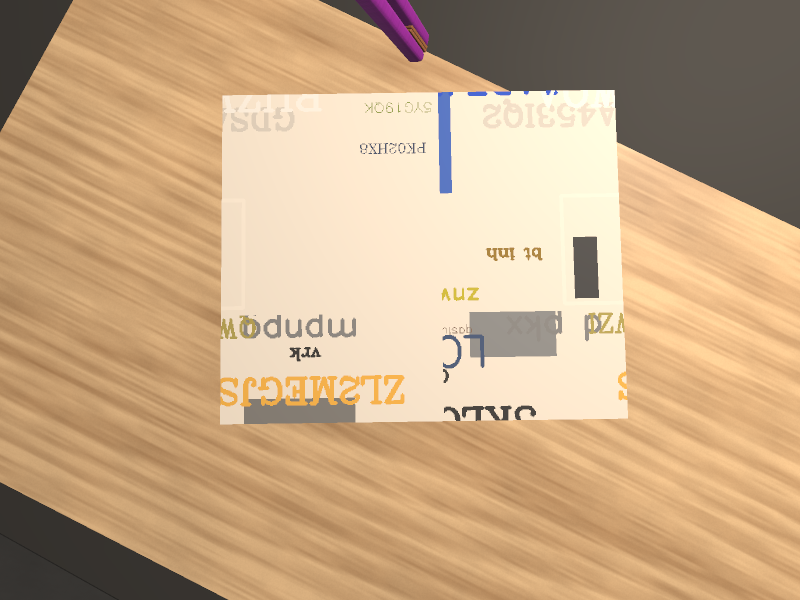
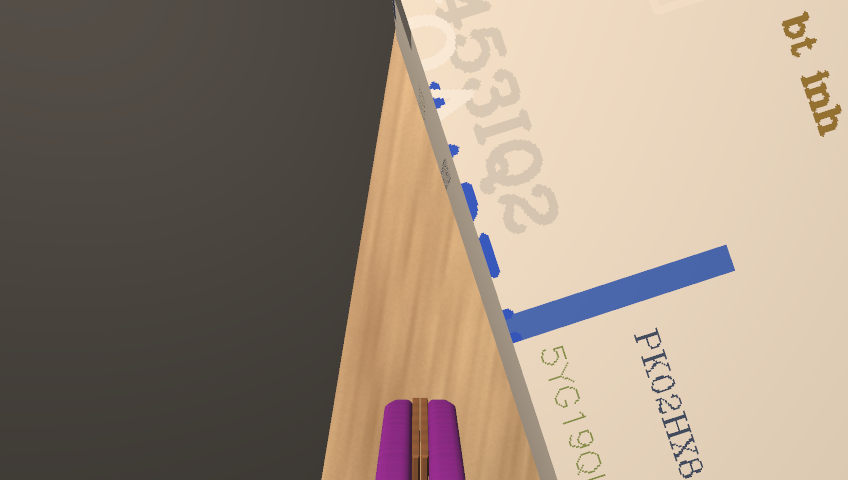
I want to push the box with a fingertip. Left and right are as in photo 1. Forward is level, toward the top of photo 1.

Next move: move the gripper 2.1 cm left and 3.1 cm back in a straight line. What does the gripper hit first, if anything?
The box
